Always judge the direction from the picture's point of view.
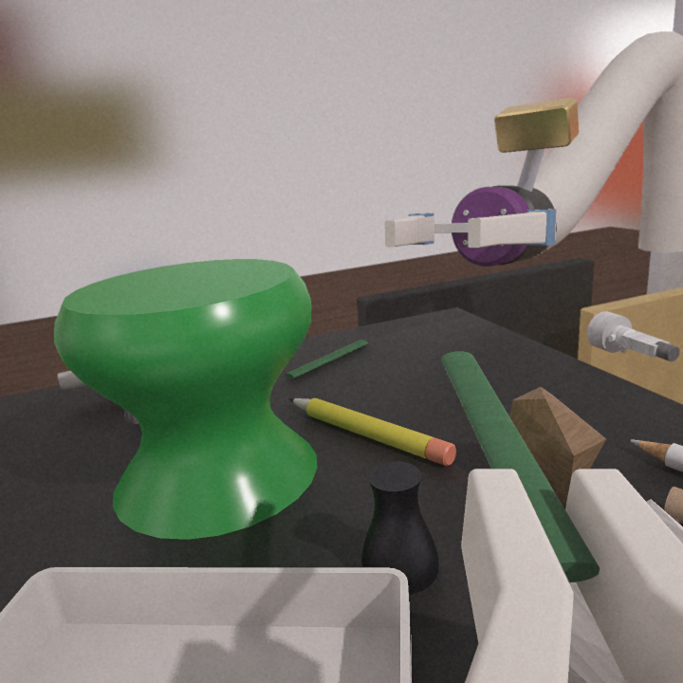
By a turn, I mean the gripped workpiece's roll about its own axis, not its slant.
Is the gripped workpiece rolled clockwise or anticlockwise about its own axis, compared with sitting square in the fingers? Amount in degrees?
2 degrees anticlockwise
